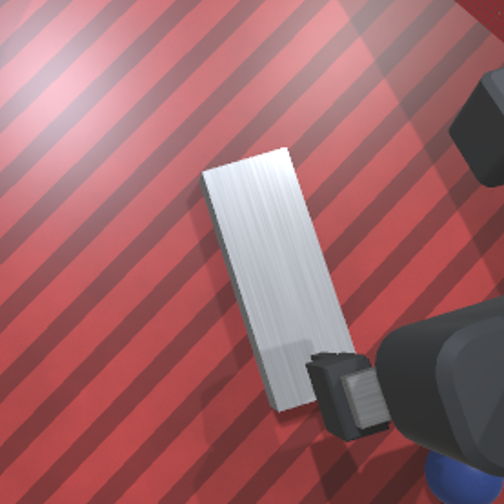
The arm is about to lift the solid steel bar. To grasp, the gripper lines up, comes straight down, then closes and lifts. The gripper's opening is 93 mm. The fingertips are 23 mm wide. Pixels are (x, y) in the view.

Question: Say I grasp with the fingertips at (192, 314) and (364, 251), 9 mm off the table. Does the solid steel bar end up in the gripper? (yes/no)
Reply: yes
